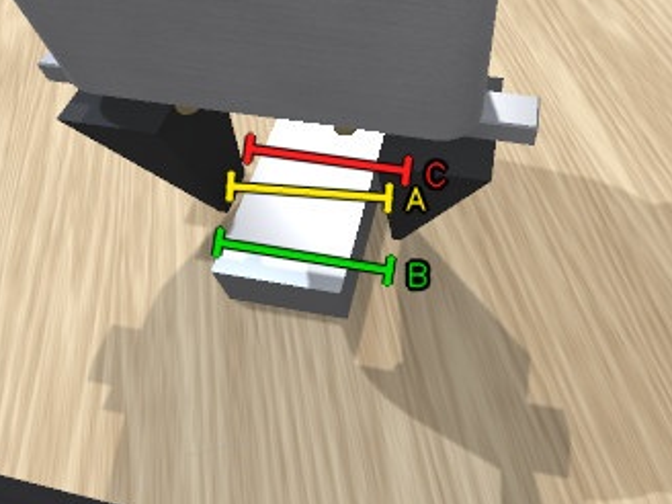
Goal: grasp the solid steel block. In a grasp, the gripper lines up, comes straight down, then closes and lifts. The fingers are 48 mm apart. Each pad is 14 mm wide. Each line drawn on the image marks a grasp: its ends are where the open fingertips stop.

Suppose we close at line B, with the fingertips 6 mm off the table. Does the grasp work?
Yes
